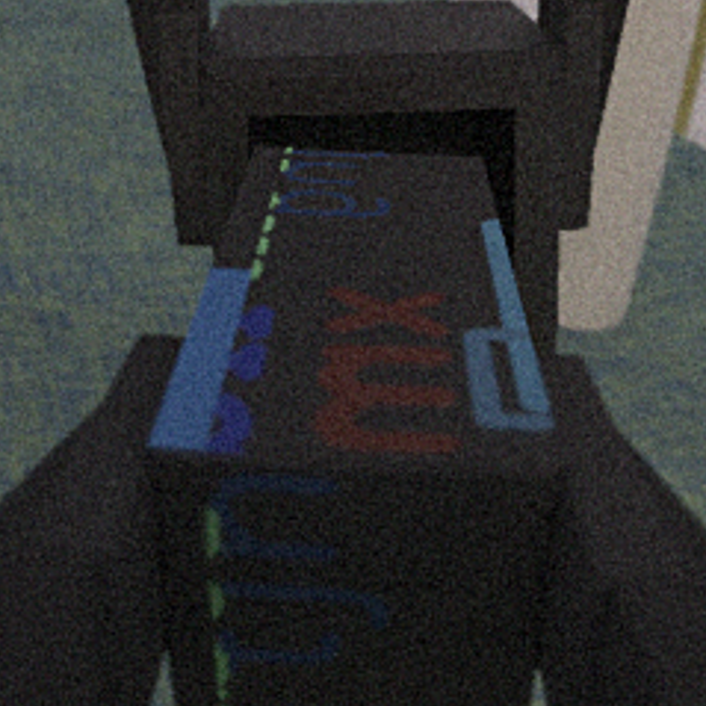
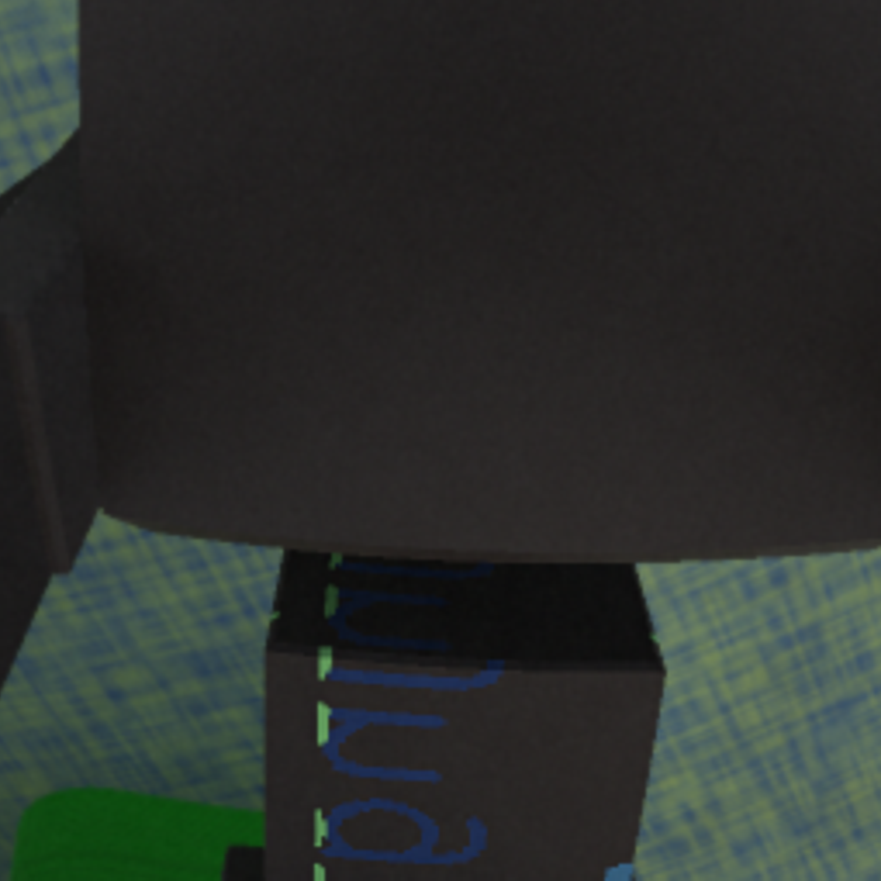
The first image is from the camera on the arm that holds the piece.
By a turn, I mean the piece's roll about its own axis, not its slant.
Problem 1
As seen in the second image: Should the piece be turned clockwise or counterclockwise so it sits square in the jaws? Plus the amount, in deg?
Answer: 0 degrees
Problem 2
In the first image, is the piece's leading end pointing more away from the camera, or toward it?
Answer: away
